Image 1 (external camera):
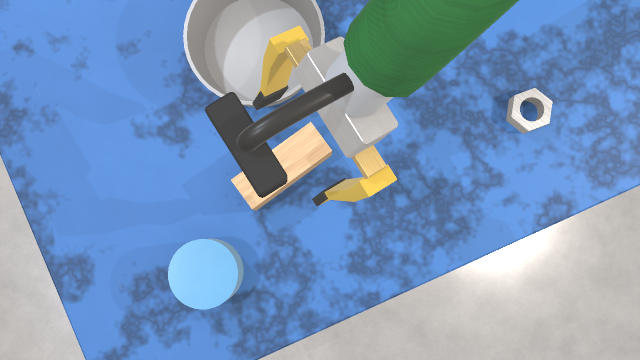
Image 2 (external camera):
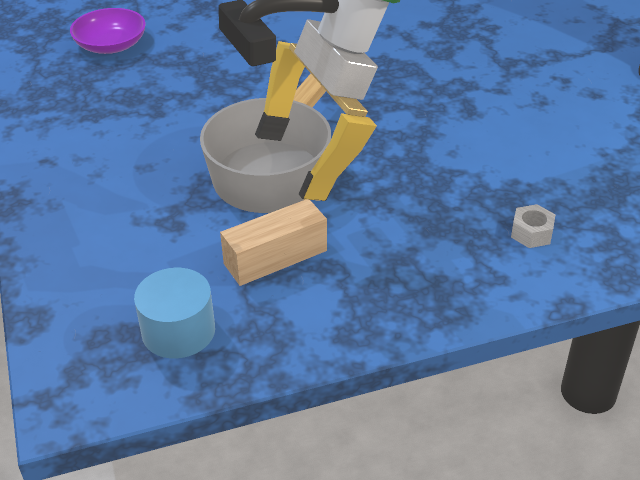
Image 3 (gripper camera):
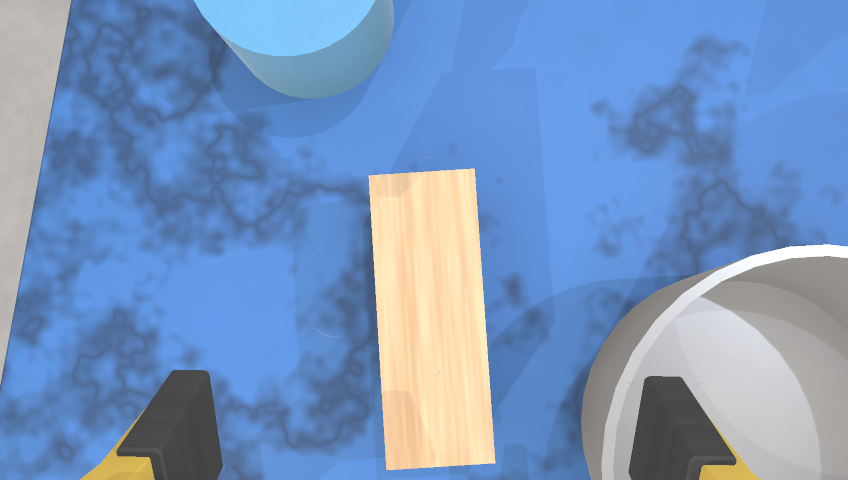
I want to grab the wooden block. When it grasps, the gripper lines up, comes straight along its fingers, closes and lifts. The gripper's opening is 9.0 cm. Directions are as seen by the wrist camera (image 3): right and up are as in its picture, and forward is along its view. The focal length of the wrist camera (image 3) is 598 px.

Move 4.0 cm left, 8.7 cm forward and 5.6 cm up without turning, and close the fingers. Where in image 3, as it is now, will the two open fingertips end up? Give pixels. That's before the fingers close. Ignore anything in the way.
[188, 192] and [437, 195]

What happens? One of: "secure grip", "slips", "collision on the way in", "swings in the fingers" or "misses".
collision on the way in

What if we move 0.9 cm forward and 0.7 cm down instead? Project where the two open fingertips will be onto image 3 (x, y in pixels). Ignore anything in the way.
[230, 441] and [622, 447]

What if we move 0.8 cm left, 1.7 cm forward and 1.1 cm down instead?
[208, 444] and [578, 450]

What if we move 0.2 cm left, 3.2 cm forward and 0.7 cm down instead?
[250, 409] and [586, 414]

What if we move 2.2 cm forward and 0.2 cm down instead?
[247, 401] and [604, 406]

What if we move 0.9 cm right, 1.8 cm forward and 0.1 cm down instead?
[279, 402] and [646, 407]

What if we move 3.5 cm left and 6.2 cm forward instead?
[174, 361] and [455, 365]
